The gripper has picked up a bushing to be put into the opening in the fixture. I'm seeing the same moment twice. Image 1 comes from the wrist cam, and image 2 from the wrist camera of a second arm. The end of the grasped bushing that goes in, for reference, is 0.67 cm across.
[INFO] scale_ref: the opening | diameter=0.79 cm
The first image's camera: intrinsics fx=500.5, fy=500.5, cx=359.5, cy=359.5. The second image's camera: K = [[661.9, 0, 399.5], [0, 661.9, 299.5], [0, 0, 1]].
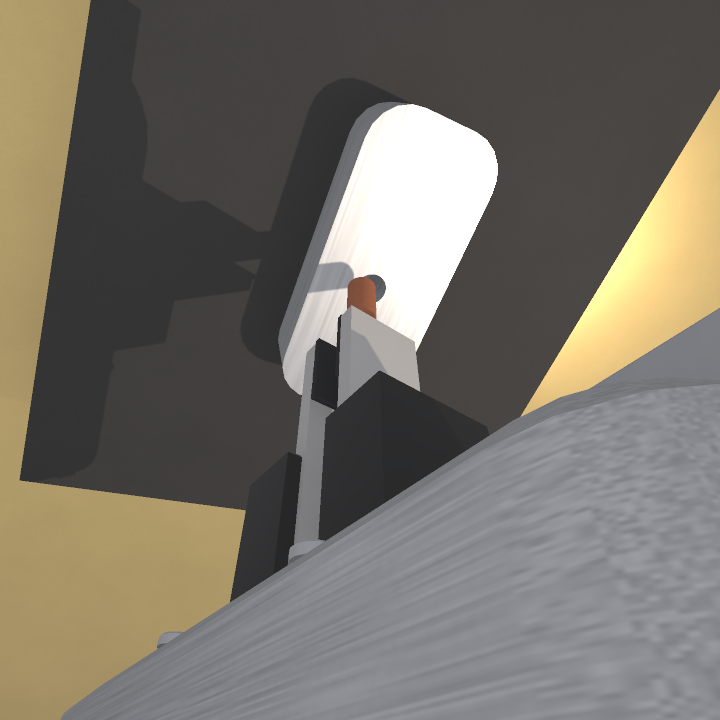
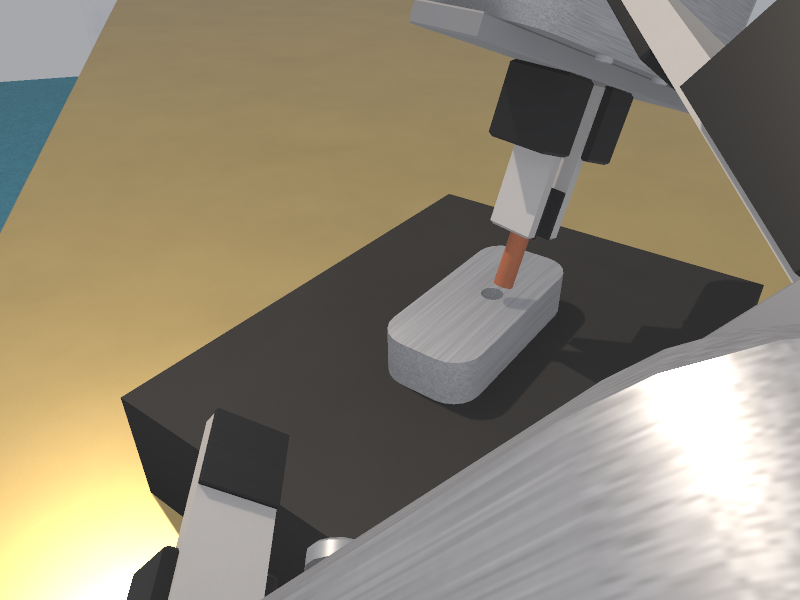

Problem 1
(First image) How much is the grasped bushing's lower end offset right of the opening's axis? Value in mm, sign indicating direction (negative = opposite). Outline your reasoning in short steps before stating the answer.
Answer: Tip at (361, 288), opening at (370, 289)
Gap along the axis ≈ 5.9 mm
Pushed straight in, it lands at (356, 280)
Its miss has a component of 14.5 px left
Scale that way ≈ 3.91 px/mm
Offset = 14.5 / 3.91 = 3.7 mm
Answer: -3.7

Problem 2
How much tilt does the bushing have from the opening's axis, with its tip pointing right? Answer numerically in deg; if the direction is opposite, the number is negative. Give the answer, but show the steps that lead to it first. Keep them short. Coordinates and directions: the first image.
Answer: Tip at (361, 288)
10 mm back along its center line: (361, 315)
If it were straight, that would be at (371, 304)
The difference has a component of 8.9 px left
At about 4.4 px/mm, that's 8.9 / 4.4 = 2.0 mm
Its rear end leans asin(2.0 / 10) = 12° that way, so its tip points right
Answer: 12

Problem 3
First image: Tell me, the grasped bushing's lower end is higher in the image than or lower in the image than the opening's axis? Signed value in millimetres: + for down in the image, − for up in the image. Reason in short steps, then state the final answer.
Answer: Tip at (361, 288), opening at (370, 289)
Gap along the axis ≈ 5.9 mm
Pushed straight in, it lands at (356, 280)
Its miss has a component of 10.3 px up in the image
Scale that way ≈ 3.79 px/mm
Offset = 10.3 / 3.79 = 2.7 mm
Answer: -2.7

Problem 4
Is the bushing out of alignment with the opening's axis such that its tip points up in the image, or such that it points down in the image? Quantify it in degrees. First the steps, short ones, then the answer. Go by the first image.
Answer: Tip at (361, 288)
10 mm back along its center line: (361, 315)
If it were straight, that would be at (371, 304)
The difference has a component of 11.6 px down in the image
At about 4.15 px/mm, that's 11.6 / 4.15 = 2.8 mm
Its rear end leans asin(2.8 / 10) = 16° that way, so its tip points up in the image
Answer: 16 degrees up
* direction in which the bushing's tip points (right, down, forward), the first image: [0.00, -0.71, 0.70]
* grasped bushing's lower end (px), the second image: (503, 284)
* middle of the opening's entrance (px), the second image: (492, 293)
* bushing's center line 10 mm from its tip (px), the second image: (512, 257)
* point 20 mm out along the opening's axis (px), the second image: (496, 243)
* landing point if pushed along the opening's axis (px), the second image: (501, 299)
